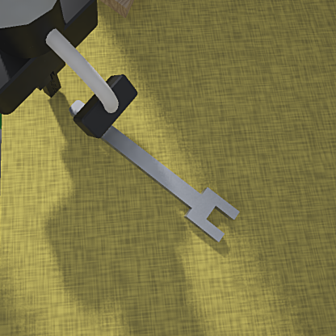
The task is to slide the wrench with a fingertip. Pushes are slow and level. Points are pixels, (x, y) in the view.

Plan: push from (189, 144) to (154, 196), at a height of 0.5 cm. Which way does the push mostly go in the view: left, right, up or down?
down

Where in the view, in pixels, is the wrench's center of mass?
(153, 169)

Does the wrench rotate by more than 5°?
Yes.
